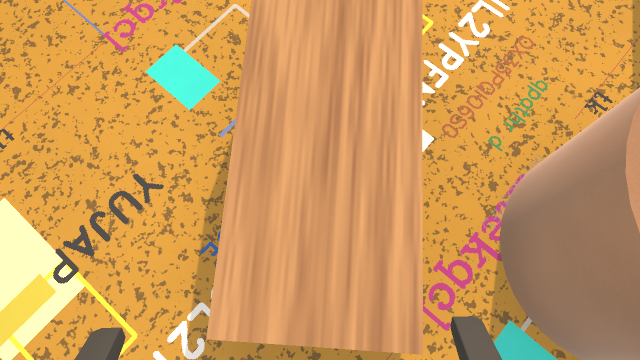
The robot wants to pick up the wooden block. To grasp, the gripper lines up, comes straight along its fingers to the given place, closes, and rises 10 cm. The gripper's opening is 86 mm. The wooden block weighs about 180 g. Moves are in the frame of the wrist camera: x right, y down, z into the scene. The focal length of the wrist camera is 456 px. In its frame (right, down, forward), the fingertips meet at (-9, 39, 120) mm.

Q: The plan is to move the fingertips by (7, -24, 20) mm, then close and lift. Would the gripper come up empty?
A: Yes.

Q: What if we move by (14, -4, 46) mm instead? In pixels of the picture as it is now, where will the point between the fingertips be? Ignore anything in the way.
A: (333, 275)

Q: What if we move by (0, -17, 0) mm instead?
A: (287, 263)
